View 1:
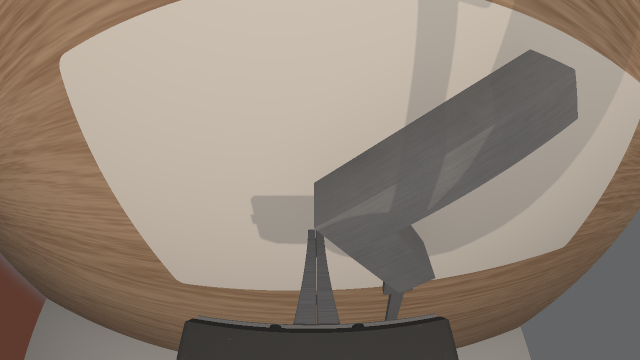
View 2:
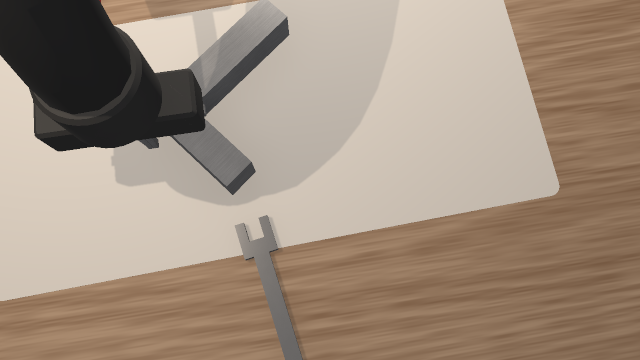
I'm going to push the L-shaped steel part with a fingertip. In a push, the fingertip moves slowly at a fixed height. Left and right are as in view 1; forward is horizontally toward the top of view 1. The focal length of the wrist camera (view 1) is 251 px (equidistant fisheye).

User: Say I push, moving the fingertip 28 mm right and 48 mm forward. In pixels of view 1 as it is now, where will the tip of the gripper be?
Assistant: (372, 167)

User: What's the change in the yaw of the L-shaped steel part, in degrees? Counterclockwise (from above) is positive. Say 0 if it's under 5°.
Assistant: -20
